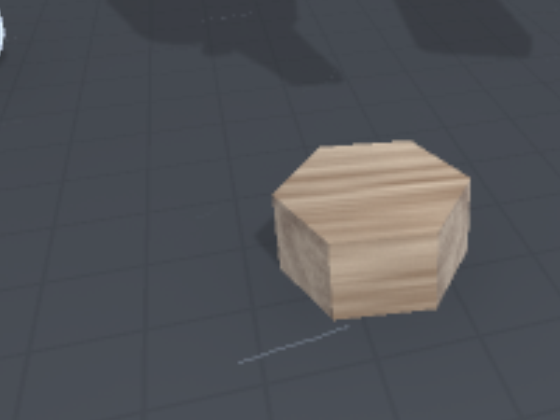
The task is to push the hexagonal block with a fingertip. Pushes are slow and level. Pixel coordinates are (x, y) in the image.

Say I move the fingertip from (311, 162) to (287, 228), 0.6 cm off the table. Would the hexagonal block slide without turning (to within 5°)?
No
